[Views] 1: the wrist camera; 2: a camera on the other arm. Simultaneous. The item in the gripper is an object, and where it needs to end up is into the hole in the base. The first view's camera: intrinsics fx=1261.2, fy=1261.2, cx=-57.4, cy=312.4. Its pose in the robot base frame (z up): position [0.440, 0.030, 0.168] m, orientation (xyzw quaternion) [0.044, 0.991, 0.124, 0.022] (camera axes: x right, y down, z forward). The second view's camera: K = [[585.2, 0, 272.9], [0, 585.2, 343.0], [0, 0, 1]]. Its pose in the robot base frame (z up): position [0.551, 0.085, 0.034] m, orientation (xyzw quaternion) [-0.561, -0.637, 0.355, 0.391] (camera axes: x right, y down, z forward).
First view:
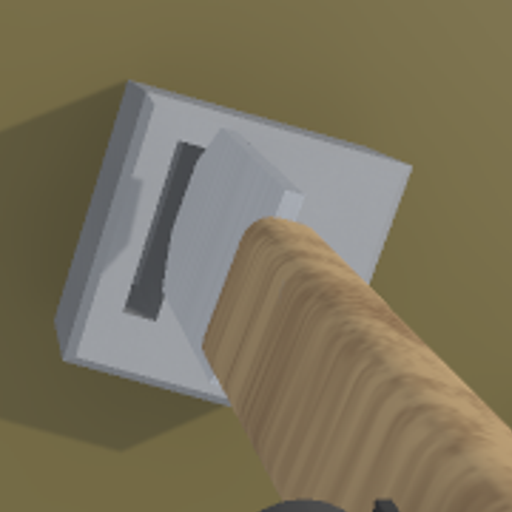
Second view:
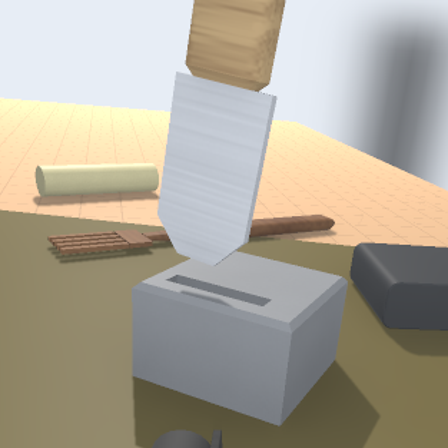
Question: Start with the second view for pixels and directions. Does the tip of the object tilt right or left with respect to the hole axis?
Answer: Left
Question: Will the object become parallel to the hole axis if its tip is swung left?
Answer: No
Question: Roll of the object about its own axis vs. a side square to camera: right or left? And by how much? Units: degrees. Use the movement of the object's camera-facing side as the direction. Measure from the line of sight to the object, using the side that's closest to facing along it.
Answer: 29 deg left
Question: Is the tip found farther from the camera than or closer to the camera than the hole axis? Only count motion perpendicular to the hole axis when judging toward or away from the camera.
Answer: Farther
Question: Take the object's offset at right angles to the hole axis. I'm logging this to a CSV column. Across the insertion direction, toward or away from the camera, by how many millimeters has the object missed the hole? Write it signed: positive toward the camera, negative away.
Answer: -3.3
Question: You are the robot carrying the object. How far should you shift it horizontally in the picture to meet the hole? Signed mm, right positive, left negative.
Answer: +5.7 mm
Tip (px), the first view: (188, 197)
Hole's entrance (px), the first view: (166, 232)
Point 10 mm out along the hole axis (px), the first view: (176, 245)
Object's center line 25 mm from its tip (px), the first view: (226, 250)
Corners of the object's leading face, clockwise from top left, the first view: (196, 162), (204, 164), (179, 232), (172, 230)
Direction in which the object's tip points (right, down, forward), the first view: [-0.01, -0.35, 0.94]
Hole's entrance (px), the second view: (218, 289)
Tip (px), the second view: (196, 259)
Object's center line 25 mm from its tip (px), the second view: (213, 155)
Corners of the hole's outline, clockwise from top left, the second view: (165, 280), (177, 274), (272, 299), (262, 306)
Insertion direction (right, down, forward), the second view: [-0.10, 0.89, 0.44]
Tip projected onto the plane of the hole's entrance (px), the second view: (195, 283)
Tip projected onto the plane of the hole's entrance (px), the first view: (181, 190)
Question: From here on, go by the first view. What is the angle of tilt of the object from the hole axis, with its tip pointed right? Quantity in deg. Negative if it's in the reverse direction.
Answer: -3
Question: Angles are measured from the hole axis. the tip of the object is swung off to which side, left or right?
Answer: left
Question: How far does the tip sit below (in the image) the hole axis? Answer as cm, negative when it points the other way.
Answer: -0.63
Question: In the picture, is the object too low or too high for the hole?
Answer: It's too high in the picture.
